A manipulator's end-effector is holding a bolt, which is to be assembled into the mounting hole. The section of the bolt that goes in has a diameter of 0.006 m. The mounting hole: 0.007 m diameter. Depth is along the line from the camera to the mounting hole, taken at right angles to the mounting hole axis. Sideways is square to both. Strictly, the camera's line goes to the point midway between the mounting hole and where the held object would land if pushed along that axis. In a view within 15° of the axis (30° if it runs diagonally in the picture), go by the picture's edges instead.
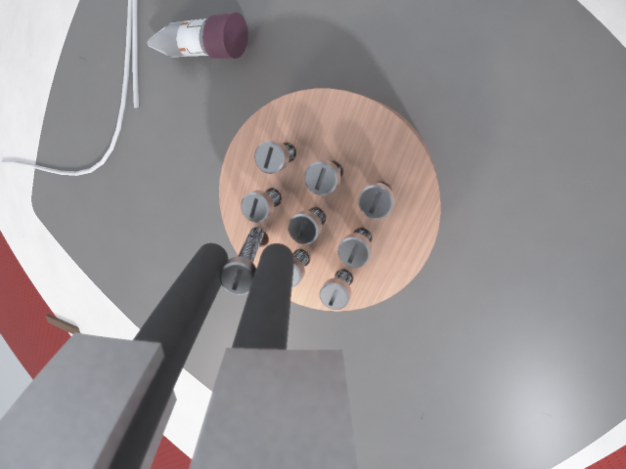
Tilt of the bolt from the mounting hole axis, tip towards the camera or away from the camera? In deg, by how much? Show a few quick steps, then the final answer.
Tip at [256, 232]
30 mm back along its center line: [244, 261]
If it were straight, that would be at [219, 260]
The difference has a component of 17.0 px towards the camera
At about 2.21 px/mm, that's 17.0 / 2.21 = 7.7 mm
Its tail end leans asin(7.7 / 30) = 15° that way, so its tip points away from the camera
=> 15° away

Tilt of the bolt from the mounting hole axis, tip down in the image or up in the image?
Up

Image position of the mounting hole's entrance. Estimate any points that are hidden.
[260, 238]

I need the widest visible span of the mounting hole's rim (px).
16

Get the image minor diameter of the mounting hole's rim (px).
14

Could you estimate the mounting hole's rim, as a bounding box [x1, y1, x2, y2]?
[253, 230, 267, 246]

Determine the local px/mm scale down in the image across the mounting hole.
2.3

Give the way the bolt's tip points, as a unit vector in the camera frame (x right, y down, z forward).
[0.00, -0.33, 0.94]

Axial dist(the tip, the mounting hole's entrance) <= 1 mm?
Yes

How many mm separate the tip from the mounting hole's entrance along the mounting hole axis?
1.0 mm

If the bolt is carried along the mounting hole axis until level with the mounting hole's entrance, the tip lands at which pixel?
[257, 232]
